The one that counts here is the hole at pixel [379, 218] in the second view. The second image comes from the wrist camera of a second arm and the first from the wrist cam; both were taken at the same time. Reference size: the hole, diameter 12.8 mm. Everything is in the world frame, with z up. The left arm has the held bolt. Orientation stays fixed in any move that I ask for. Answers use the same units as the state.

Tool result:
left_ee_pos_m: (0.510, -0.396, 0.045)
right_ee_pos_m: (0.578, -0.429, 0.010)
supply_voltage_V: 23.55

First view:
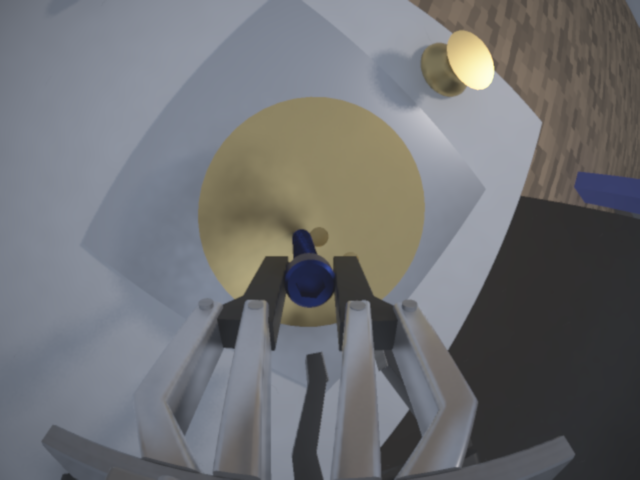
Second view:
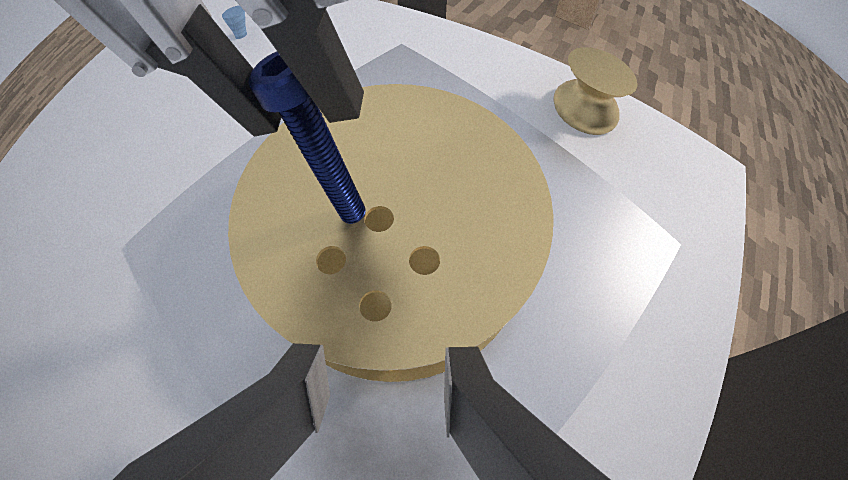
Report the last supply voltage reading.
23.55 V
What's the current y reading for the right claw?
-0.429 m
